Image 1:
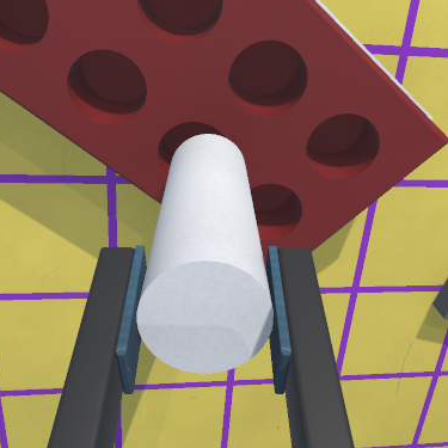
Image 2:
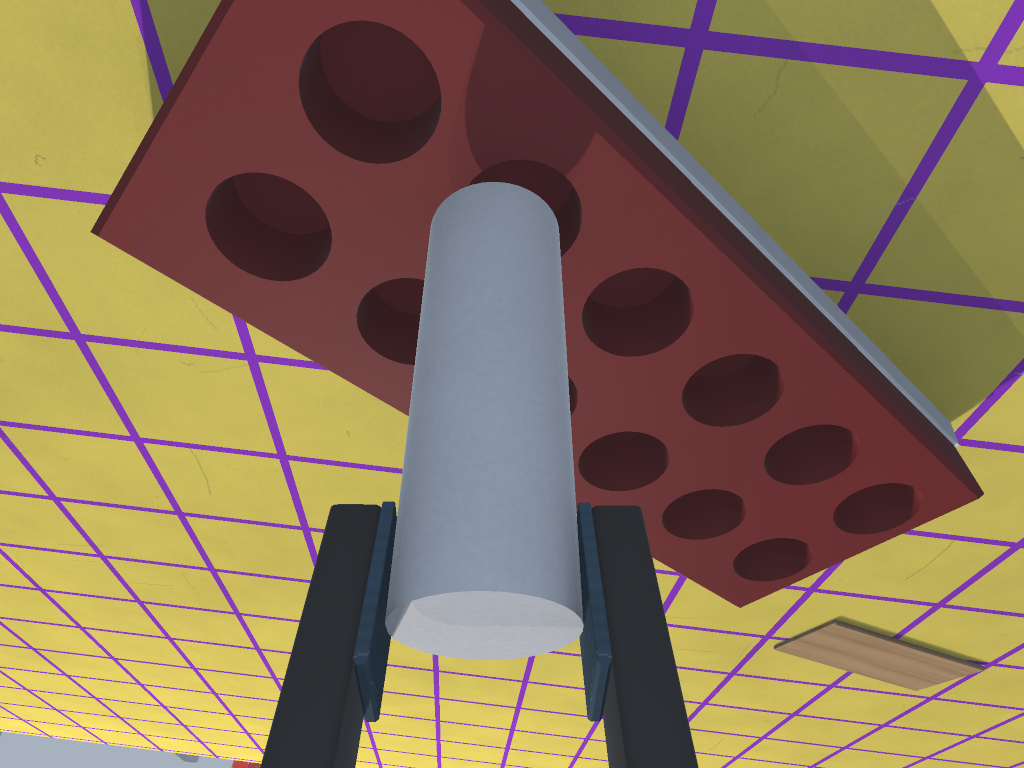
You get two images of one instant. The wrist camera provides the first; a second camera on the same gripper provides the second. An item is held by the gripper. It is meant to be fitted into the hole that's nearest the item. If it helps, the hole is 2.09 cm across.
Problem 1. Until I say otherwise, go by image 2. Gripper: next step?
Swing the item's back end 9° to the near side, pivoting on its tip. Move the item 4.1 mm right and 0.8 mm to the far side. Then slide it straight in.

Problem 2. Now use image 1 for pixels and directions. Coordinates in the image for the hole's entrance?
(193, 155)

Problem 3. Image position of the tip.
(208, 169)

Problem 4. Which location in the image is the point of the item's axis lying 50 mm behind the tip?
(206, 272)

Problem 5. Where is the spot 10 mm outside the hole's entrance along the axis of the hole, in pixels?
(192, 172)

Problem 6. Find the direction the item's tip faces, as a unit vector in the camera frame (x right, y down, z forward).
[-0.02, -0.35, 0.94]

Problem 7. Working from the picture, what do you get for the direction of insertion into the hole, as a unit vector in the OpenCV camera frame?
[-0.02, -0.49, 0.87]

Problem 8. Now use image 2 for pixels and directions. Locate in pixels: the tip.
(494, 236)

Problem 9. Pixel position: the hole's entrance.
(520, 218)

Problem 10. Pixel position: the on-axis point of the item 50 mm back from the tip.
(487, 519)

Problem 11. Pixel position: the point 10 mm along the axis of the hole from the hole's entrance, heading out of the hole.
(520, 251)

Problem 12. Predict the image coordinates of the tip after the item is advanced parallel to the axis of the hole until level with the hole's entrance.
(495, 214)

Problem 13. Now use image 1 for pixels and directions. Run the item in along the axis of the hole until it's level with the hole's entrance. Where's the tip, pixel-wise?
(208, 157)
